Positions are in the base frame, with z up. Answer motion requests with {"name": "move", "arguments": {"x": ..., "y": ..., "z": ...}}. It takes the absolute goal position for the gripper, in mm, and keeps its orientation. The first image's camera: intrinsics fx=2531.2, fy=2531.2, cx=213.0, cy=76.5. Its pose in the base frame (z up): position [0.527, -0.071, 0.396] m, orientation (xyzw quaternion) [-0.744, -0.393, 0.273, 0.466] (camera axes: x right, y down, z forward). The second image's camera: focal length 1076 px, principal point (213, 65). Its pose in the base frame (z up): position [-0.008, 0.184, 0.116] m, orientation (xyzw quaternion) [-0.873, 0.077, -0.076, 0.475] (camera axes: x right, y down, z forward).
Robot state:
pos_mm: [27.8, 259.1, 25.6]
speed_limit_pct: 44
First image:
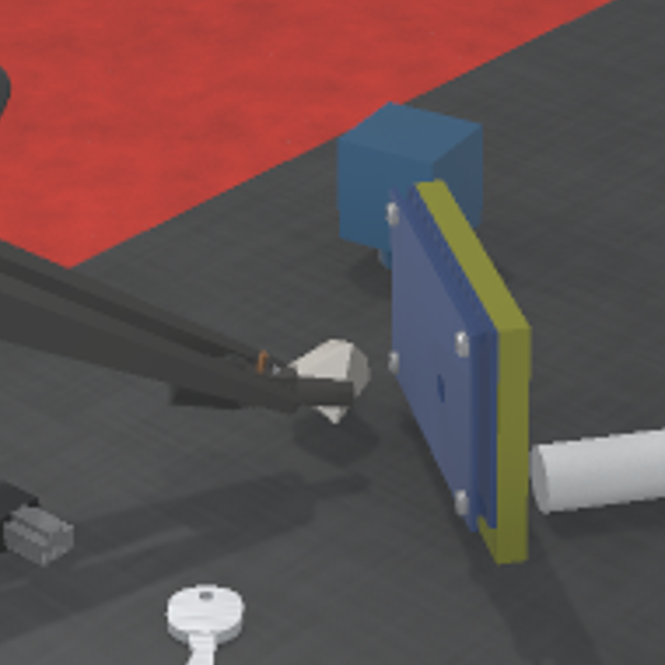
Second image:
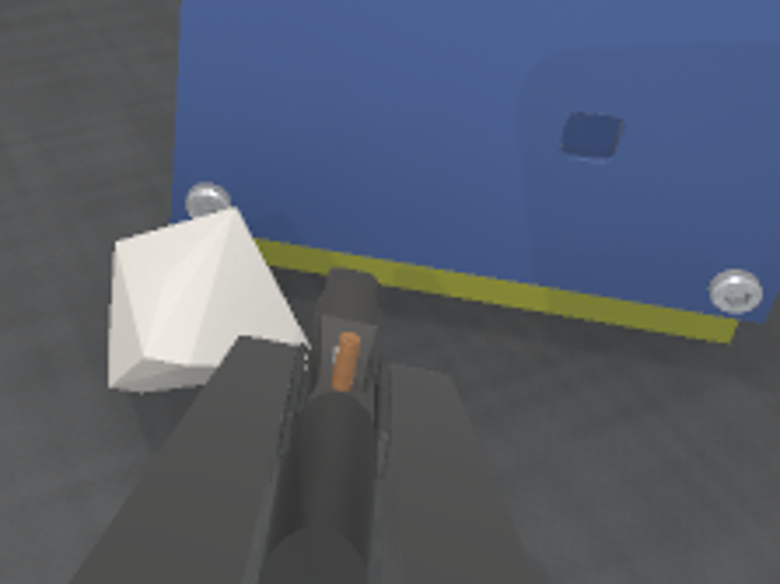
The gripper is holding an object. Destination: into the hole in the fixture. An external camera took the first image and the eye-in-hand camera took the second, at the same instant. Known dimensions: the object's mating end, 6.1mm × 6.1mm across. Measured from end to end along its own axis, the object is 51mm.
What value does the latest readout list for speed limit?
44%
